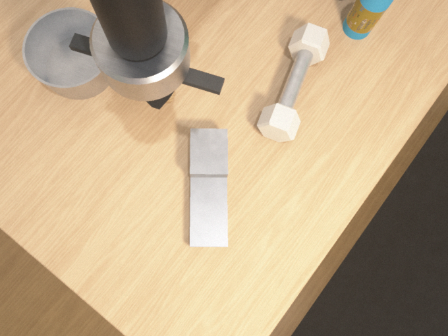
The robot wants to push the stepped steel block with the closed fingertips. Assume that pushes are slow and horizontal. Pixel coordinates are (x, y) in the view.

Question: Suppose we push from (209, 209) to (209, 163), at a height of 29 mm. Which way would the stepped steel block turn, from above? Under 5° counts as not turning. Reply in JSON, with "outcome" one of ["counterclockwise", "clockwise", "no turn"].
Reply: {"outcome": "no turn"}
